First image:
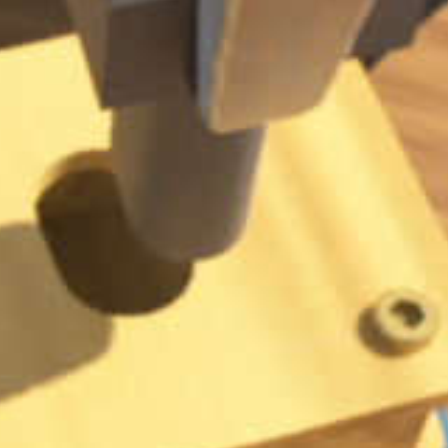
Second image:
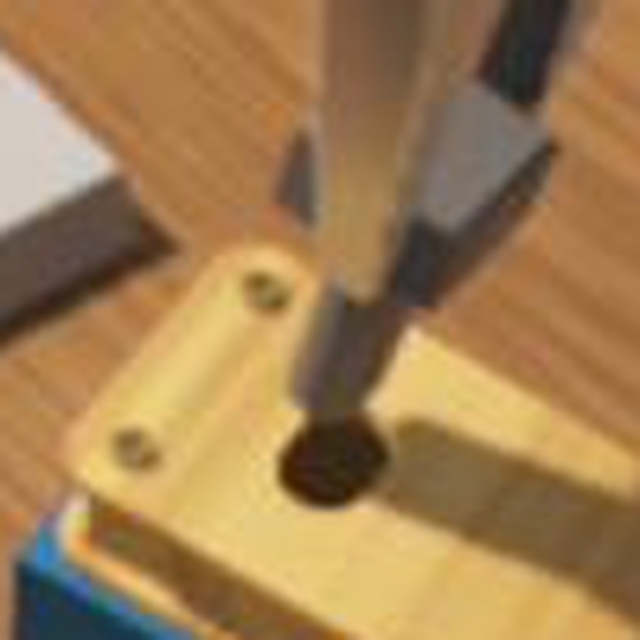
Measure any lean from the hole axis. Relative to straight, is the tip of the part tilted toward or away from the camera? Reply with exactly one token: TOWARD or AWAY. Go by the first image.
AWAY

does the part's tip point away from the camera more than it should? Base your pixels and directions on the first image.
yes

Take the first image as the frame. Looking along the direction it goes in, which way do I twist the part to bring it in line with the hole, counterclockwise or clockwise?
Twist it 4° counterclockwise.

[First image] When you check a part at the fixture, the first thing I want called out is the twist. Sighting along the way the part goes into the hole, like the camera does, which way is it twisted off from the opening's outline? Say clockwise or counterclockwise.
clockwise

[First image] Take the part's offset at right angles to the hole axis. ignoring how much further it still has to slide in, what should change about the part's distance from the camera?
make it farther

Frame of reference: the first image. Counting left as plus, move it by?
4 mm

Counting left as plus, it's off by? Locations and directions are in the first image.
-4 mm

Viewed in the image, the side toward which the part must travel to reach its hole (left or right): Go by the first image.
Left
